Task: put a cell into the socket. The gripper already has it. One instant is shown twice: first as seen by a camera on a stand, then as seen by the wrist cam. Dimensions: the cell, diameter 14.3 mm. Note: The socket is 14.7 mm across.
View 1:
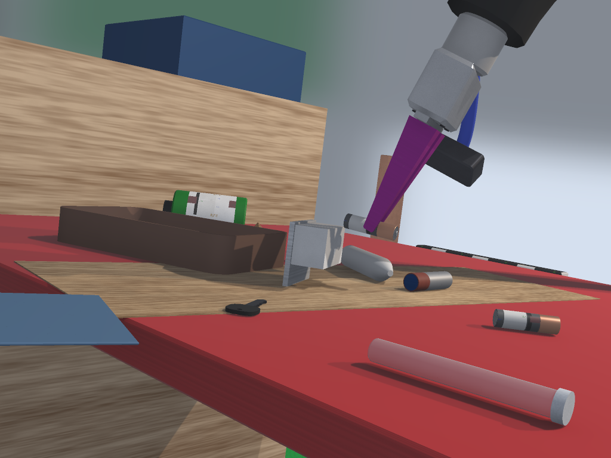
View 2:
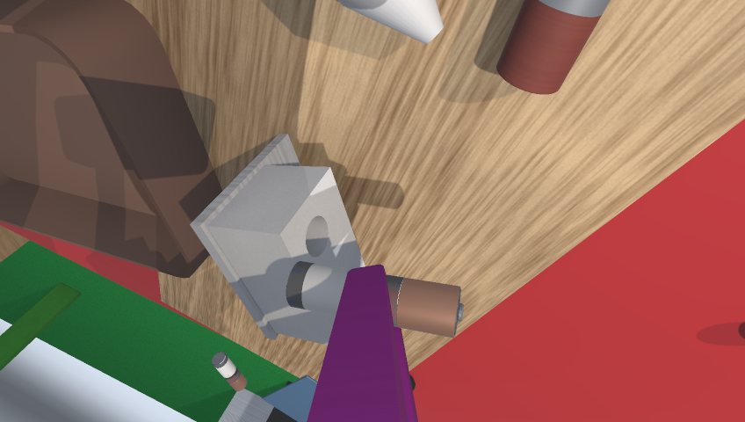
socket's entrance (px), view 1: (339, 242)
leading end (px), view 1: (346, 220)
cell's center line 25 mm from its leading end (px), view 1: (370, 226)
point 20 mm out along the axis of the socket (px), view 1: (359, 245)
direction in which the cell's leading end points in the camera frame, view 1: [-0.88, -0.24, 0.41]
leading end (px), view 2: (296, 283)
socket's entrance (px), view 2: (317, 236)
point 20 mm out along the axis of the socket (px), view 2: (368, 242)
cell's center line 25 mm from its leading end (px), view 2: (372, 297)
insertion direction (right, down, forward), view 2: [-0.90, -0.07, 0.42]
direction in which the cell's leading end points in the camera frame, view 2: [-0.96, -0.11, 0.26]
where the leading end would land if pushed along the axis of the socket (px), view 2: (285, 281)
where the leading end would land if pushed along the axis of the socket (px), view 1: (342, 220)

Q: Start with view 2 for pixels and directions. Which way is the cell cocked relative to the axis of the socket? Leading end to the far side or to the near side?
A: near side

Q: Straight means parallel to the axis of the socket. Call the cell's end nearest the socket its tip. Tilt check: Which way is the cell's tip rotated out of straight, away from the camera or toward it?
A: The tip is rotated 10° toward the camera.

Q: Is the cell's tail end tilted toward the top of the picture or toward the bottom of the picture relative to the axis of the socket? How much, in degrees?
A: down, 1°

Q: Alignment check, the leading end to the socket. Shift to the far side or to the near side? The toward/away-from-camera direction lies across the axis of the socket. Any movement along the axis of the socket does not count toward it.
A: far side

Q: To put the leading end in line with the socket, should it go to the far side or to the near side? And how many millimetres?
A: far side, 14.4 mm

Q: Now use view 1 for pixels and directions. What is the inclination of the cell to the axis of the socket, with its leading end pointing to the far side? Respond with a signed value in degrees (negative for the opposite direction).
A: 8

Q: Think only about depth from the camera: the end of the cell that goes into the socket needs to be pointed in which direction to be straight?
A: Toward the camera
